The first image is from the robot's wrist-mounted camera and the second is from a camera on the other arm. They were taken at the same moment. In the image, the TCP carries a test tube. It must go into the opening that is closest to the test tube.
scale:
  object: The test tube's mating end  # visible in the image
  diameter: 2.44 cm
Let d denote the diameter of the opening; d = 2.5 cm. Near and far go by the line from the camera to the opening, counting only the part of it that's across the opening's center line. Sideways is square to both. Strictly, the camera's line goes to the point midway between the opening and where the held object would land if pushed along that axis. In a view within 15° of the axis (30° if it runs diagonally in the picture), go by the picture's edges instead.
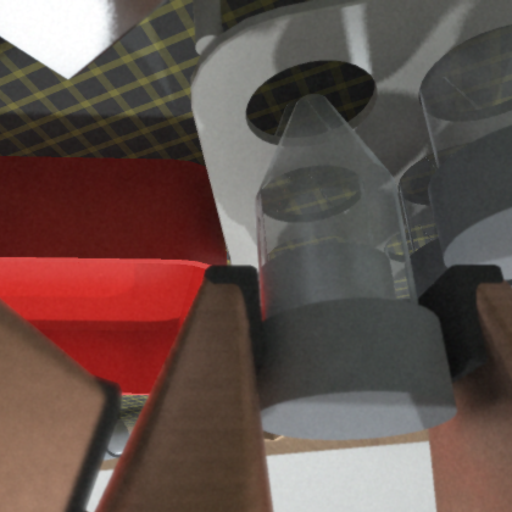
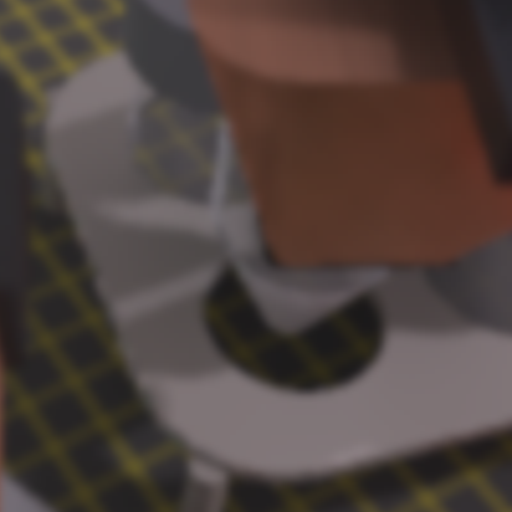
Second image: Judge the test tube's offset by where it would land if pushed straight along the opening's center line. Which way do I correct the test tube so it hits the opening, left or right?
right

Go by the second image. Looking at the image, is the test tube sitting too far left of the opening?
Yes

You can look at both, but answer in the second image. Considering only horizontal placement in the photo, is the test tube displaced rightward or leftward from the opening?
It's displaced leftward.

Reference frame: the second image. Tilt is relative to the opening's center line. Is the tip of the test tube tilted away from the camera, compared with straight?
Yes
